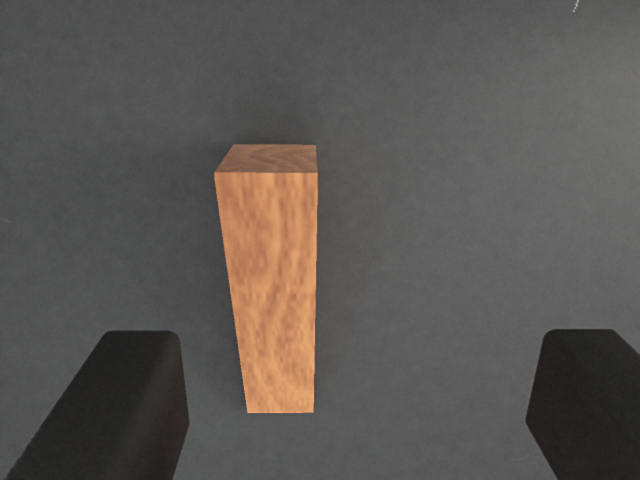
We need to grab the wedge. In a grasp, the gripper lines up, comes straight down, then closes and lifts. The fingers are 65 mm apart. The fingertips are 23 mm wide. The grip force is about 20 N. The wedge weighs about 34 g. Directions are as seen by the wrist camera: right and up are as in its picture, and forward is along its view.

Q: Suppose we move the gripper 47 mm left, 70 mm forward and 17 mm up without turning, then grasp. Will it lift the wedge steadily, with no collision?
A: No

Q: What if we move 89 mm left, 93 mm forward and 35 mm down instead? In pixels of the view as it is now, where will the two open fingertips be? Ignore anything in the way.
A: (16, 401) and (190, 400)
